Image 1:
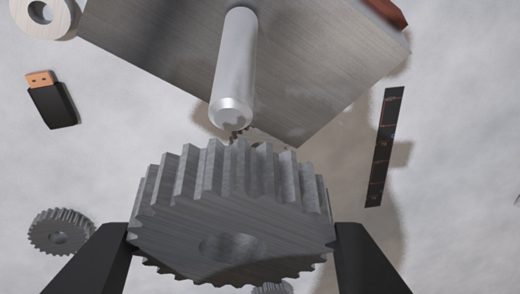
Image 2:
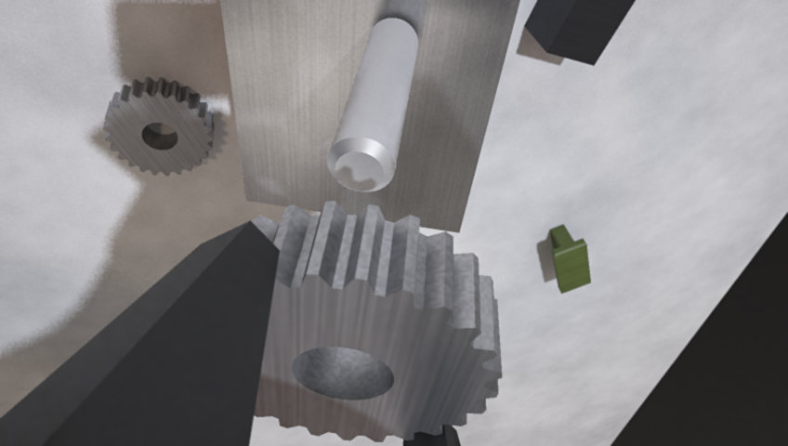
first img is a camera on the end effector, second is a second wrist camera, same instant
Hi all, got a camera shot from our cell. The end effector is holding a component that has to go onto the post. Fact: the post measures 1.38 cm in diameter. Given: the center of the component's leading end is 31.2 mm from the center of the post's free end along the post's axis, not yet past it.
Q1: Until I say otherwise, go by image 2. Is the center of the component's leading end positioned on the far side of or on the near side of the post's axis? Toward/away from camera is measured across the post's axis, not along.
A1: far side
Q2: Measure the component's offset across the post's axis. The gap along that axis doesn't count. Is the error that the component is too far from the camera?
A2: Yes
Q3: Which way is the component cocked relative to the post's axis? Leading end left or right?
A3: left
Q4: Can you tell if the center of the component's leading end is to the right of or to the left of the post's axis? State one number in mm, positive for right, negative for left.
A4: 5
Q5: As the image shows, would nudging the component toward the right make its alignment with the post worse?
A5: Yes
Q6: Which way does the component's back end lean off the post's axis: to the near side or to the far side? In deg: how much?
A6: 1 deg to the far side
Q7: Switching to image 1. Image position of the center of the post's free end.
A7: (229,119)
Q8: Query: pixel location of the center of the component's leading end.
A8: (234,201)
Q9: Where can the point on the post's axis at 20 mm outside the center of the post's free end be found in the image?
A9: (223,171)
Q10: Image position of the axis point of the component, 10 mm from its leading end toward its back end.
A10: (232,239)
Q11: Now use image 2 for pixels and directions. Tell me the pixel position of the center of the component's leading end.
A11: (354,305)
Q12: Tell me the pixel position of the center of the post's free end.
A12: (359,171)
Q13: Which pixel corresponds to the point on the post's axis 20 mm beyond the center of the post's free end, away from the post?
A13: (340,243)
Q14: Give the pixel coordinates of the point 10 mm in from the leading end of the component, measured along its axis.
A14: (345,361)
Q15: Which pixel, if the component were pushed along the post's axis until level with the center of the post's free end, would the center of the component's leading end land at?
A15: (380,181)
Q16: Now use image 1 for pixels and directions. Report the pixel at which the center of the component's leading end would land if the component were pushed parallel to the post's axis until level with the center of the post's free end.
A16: (242,113)
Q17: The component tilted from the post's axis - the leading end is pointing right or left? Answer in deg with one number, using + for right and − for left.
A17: -2
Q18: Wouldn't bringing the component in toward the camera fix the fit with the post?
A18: No
